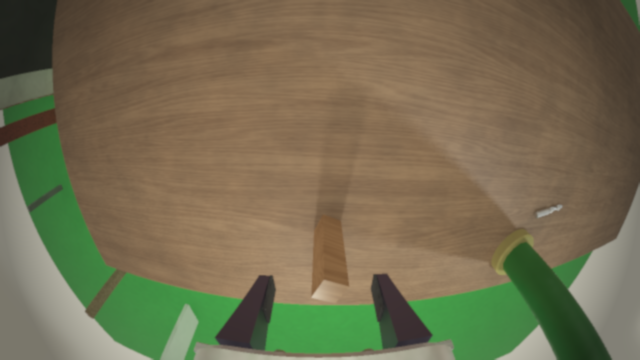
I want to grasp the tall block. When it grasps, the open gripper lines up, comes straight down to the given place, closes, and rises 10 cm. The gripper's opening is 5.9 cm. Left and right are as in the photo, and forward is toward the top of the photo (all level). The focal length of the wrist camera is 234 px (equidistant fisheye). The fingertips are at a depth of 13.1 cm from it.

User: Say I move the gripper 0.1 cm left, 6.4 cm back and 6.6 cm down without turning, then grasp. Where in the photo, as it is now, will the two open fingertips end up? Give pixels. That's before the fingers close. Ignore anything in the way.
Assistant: (291, 274) and (351, 274)

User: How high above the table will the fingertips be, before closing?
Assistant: 6.8 cm

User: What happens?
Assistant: It's held firmly, and lifts cleanly.

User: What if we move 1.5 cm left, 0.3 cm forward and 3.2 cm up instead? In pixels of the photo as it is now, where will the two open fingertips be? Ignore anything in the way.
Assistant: (237, 319) and (352, 324)

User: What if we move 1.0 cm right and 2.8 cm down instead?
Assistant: (294, 252) and (378, 250)
